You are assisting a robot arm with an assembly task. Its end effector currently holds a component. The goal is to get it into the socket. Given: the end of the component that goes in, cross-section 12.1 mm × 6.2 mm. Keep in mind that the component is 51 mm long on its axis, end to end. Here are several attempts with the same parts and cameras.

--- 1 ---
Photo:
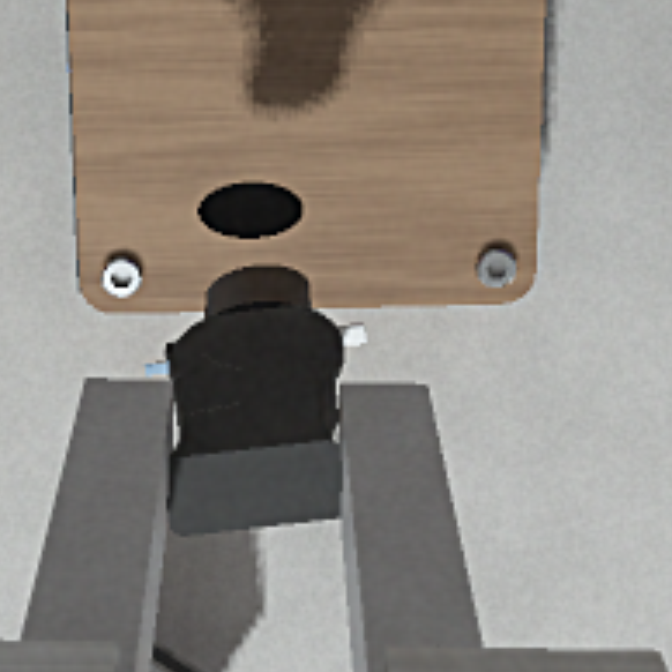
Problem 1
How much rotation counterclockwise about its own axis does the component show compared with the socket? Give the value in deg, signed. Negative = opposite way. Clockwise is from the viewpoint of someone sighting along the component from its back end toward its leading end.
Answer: 7

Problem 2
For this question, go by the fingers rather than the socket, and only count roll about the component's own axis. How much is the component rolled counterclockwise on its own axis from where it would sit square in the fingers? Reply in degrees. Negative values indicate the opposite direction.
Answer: 8

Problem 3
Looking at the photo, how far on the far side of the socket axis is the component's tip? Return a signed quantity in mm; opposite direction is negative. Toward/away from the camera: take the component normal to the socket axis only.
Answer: 1.7
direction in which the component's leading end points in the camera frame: [0.00, -0.27, 0.96]

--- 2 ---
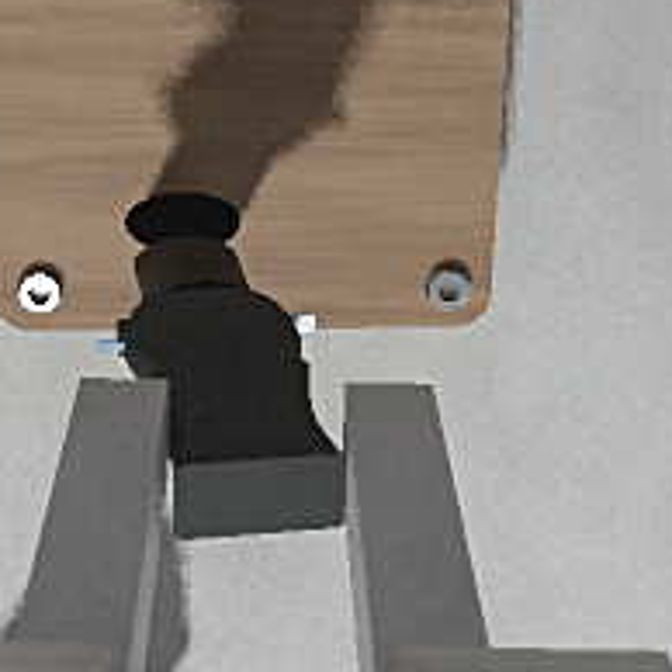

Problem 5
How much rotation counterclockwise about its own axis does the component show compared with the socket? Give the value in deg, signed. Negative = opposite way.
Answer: 0

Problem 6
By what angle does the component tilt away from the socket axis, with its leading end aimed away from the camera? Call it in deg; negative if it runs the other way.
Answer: -4

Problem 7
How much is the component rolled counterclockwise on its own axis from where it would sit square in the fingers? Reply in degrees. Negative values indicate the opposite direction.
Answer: 0

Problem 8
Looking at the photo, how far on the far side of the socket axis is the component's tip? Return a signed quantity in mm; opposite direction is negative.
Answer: 2.3
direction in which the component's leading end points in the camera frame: [-0.18, -0.36, 0.92]

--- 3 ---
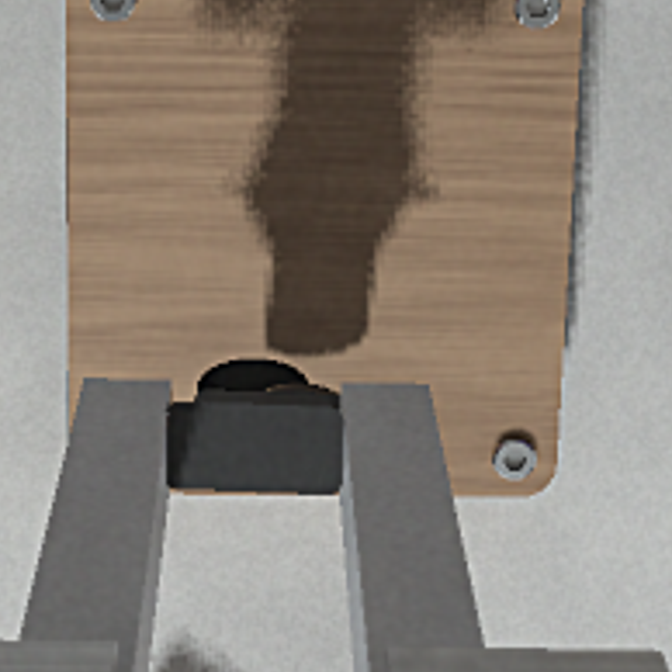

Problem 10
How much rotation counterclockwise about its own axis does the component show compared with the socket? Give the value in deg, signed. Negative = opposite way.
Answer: 0

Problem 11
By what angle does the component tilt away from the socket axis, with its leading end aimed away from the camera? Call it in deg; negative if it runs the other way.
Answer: 17

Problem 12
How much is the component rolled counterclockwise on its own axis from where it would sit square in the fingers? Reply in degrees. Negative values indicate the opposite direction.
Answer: -1

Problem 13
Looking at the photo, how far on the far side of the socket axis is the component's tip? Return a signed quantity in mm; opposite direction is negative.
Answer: 0.0
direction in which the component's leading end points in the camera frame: [0.10, 0.08, 0.99]

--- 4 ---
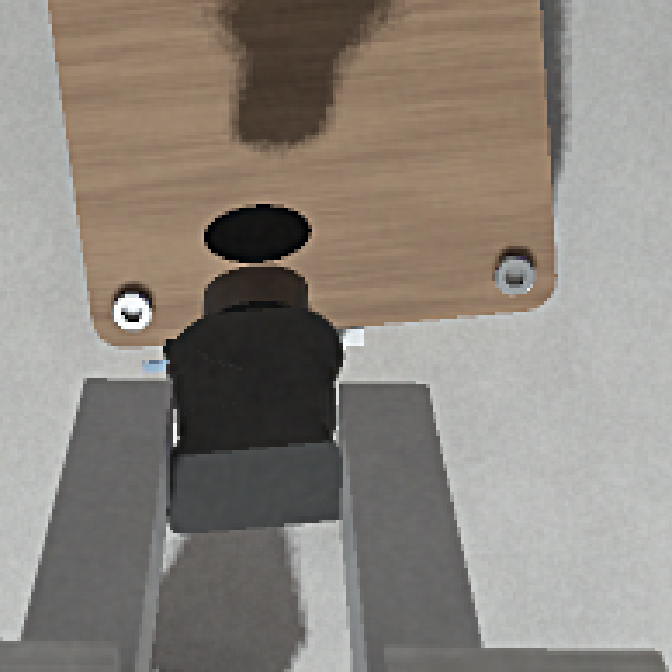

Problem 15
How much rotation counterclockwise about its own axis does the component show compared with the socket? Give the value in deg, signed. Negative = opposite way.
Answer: 0

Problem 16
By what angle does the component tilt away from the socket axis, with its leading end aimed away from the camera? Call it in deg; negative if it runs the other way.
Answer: 0

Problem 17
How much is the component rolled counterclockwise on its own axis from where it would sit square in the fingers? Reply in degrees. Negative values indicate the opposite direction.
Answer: 7

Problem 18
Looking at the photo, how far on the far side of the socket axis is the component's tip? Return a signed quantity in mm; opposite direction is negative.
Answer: 0.2
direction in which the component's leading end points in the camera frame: [-0.01, -0.27, 0.96]

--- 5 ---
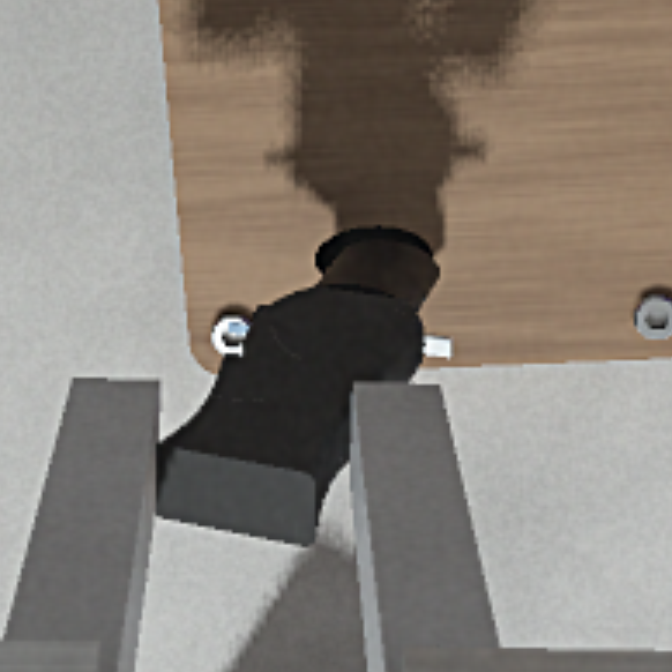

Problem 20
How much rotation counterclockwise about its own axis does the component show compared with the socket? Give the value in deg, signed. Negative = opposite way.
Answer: -5

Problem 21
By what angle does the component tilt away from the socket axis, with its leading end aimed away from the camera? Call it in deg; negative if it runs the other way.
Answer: -9

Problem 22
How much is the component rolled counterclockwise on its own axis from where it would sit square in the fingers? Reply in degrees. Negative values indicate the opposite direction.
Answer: 2

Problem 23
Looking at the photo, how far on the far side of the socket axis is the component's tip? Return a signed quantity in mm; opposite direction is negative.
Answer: -0.1
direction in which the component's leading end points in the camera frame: [0.34, -0.35, 0.87]

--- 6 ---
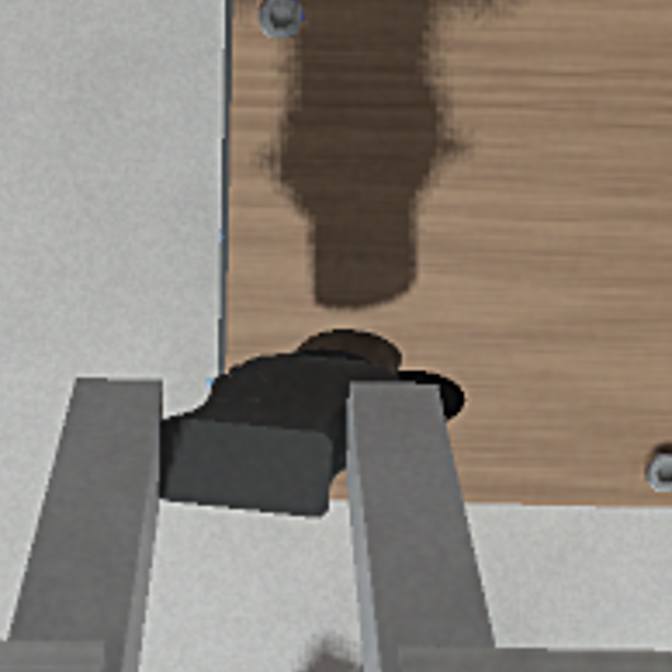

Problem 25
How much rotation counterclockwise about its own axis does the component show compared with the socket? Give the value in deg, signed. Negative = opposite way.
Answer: 0

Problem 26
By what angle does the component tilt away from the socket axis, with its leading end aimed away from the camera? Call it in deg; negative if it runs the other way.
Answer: 13

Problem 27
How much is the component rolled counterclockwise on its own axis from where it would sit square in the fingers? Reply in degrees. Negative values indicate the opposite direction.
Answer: -1

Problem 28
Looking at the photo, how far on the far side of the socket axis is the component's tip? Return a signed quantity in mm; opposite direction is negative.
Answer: -10.0
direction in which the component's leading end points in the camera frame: [0.24, -0.08, 0.97]
